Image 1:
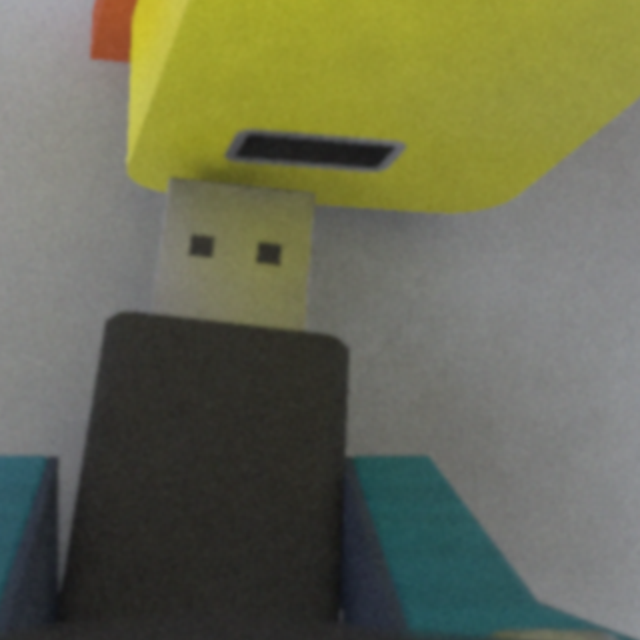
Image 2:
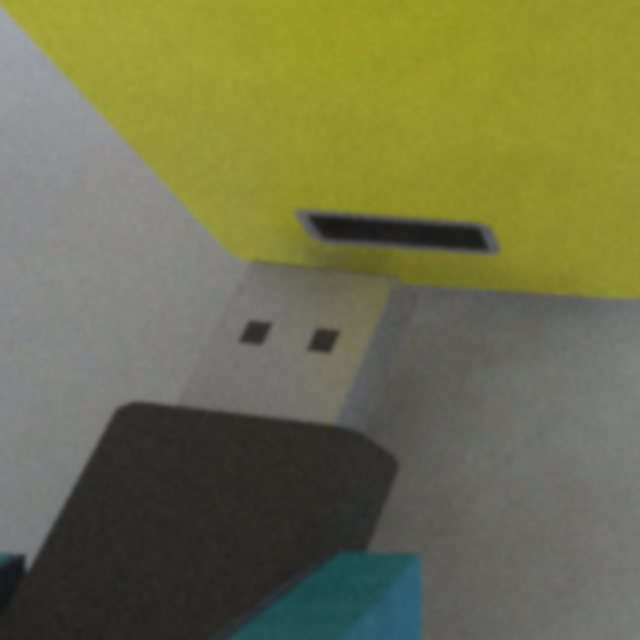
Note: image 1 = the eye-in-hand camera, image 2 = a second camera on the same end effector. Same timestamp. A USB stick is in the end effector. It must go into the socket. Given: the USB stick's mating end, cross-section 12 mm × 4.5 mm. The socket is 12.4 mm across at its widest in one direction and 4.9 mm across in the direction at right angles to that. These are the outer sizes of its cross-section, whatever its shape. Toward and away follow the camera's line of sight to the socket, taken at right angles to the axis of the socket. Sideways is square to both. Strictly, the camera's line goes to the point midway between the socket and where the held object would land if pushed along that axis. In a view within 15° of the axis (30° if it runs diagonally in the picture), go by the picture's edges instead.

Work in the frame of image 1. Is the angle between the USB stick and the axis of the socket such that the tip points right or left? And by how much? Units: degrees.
Right, 6°

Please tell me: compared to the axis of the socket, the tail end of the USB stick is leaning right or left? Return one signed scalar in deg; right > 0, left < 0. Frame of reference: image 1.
-6

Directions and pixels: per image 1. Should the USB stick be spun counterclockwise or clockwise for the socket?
Clockwise

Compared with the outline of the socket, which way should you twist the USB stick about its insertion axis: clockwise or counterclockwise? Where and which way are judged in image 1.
Twist it clockwise.

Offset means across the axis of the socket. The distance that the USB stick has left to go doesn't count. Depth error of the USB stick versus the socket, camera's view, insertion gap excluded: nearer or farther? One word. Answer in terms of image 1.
farther

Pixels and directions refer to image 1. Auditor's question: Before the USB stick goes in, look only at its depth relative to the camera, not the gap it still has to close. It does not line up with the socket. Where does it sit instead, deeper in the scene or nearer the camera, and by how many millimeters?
Deeper in the scene, 3 mm

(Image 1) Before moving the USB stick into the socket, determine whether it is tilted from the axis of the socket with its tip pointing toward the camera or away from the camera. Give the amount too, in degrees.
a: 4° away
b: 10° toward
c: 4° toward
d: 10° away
a

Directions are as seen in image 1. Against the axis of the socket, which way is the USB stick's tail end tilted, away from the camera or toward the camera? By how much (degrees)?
Toward, 4°

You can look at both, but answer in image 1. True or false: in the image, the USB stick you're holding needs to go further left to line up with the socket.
False
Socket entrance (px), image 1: (314, 151)
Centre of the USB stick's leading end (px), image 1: (241, 194)
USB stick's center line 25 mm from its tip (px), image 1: (207, 524)
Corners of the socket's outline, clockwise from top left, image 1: (247, 132), (397, 145), (377, 168), (233, 156)
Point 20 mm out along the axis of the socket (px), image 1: (330, 409)
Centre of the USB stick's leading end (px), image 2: (336, 278)
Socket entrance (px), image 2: (400, 232)
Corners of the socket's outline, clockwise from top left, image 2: (304, 213), (480, 226), (490, 250), (323, 238)
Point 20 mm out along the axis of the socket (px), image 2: (324, 505)
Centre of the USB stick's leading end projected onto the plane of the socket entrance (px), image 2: (345, 249)
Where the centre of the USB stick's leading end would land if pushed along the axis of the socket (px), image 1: (240, 167)
